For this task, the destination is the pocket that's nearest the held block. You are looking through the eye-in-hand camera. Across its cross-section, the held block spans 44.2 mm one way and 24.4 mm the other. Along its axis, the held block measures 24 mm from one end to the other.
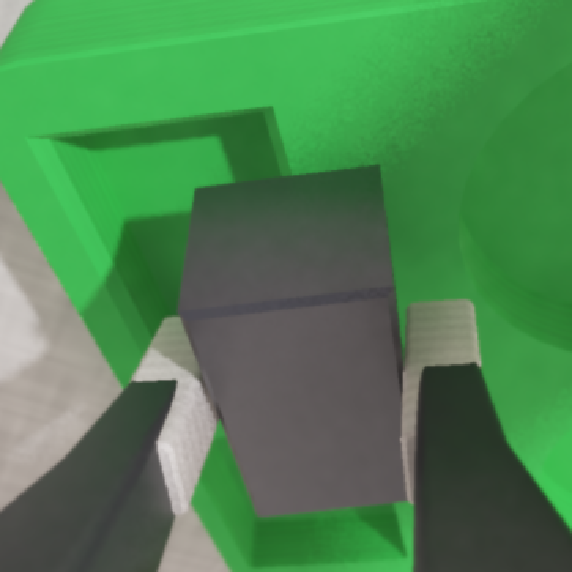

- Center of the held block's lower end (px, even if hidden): [313, 291]
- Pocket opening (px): [206, 267]
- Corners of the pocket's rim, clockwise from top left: [44, 147], [261, 120], [333, 362], [165, 377]
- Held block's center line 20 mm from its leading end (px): [315, 396]
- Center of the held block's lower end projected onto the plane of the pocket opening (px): [316, 259]
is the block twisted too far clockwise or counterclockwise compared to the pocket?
clockwise
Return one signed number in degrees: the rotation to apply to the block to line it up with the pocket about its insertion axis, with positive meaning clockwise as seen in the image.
-3
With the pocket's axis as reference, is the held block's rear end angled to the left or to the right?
Right
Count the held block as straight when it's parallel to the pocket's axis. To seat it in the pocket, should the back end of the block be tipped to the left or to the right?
left
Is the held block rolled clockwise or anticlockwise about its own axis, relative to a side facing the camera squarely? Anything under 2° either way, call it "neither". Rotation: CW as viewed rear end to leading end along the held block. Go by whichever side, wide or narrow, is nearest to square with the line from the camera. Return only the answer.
Anticlockwise
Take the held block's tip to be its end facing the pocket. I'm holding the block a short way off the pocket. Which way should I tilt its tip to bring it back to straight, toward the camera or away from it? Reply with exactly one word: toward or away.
toward
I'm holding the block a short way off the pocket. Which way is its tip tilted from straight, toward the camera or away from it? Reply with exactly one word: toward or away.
away
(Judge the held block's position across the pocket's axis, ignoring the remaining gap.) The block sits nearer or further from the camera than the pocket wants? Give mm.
Nearer, 5.5 mm.
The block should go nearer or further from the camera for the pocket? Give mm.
Further, 5.5 mm.
